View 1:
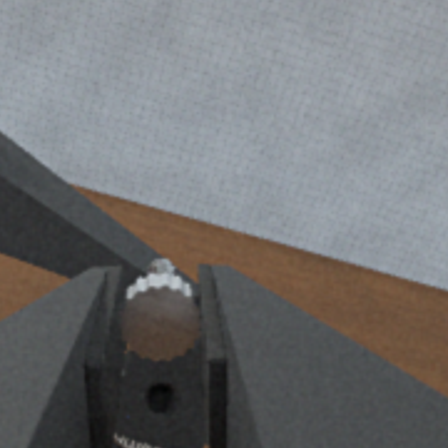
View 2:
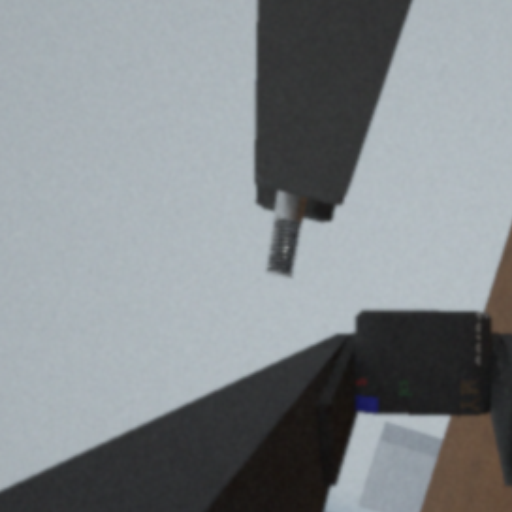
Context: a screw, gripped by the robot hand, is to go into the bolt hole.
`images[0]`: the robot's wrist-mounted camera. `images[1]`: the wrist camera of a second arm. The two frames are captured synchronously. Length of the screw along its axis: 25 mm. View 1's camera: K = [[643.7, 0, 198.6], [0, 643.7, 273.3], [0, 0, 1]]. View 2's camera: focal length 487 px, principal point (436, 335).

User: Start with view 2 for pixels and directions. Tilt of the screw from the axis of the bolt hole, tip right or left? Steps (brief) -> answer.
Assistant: Tip at (278, 275)
10 mm back along its center line: (286, 228)
If it were straight, that would be at (279, 227)
The difference has a component of 7.3 px right
At about 5.01 px/mm, that's 7.3 / 5.01 = 1.5 mm
Its back end leans asin(1.5 / 10) = 9° that way, so its tip points left
So: left
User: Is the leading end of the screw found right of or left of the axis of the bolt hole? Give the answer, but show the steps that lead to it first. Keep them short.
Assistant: Tip at (278, 275), bolt hole at (424, 311)
Gap along the axis ≈ 6.6 mm
Pushed straight in, it lands at (278, 307)
Its miss has a component of 146.1 px left
Scale that way ≈ 4.68 px/mm
Offset = 146.1 / 4.68 = 31.2 mm
So: left
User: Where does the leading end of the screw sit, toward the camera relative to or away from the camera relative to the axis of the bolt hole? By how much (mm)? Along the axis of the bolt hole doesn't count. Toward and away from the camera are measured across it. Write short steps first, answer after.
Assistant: View 2: tip at (278, 275), bolt hole at (424, 311)
View 1: tip at (161, 271), bolt hole at (160, 400)
Let g be the gap along the axis, d the offset away from view 2's camera, and s the offset to the right in view 2
s ≈ -31.2 mm
In view 2 it looks 7.0 mm out along the axis: 1.0 g - 0.04 d - 0.01 s = 7.0
In view 1 it looks -0.3 mm across the axis (right is positive): 0.99 d - 0.12 s = -0.3
Solving: g = 6.5 mm, d = -4.1 mm
So: toward, 4.1 mm
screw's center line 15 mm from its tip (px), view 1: (161, 299)
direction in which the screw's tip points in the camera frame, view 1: [-0.04, -0.36, 0.93]
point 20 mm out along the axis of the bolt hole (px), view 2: (425, 223)
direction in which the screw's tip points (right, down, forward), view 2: [-0.15, 0.99, -0.04]
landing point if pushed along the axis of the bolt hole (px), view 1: (162, 265)
